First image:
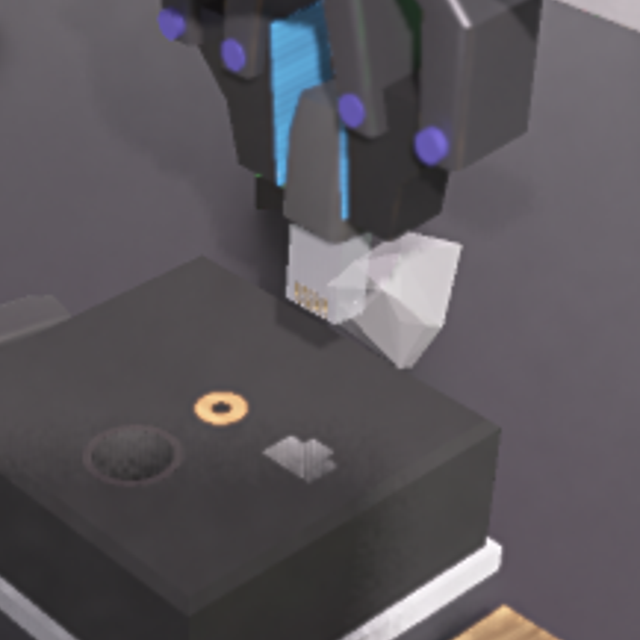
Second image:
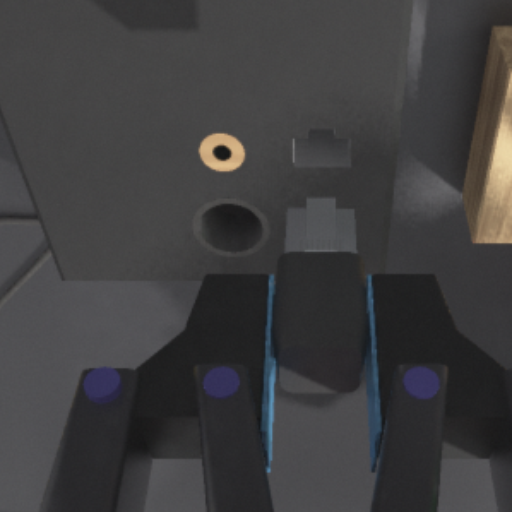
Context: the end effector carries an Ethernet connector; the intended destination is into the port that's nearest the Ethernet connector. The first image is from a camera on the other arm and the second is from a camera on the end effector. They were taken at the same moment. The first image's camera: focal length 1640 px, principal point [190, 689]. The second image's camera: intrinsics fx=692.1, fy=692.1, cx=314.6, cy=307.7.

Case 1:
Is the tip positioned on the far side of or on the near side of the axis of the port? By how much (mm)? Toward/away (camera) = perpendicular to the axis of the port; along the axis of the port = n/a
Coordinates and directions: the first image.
far side, 3.7 mm
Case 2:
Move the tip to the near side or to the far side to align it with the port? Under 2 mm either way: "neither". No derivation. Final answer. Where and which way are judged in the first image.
near side
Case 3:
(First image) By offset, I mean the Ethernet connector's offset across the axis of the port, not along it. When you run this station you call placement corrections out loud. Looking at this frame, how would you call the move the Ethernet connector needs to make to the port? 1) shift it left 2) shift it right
1
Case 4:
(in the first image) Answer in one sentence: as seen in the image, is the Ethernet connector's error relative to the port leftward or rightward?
Its error is rightward.
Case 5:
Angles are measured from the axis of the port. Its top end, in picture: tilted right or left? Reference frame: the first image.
right
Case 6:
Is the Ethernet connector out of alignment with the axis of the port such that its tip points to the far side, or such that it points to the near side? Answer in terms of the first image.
near side
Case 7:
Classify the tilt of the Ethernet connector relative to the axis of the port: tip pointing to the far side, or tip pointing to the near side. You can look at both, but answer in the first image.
near side
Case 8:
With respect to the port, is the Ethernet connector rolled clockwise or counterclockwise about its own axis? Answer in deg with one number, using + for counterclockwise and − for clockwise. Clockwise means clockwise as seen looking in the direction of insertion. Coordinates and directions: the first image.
0
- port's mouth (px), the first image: [299, 458]
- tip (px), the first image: [324, 305]
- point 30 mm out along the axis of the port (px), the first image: [303, 311]
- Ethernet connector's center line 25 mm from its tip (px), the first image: [337, 161]
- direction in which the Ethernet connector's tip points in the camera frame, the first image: [-0.03, 0.75, 0.67]
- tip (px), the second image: [320, 223]
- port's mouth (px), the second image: [321, 153]
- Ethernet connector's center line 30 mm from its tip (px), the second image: [320, 344]
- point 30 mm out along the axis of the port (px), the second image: [322, 249]
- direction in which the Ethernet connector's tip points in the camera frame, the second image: [0.01, -0.68, 0.73]
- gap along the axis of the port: 28.7 mm
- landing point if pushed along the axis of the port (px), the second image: [320, 132]
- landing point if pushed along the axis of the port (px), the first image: [319, 446]
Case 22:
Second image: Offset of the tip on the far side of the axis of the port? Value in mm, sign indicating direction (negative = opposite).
-5.1
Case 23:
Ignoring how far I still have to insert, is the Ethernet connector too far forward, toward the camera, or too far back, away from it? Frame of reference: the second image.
It's too far forward.
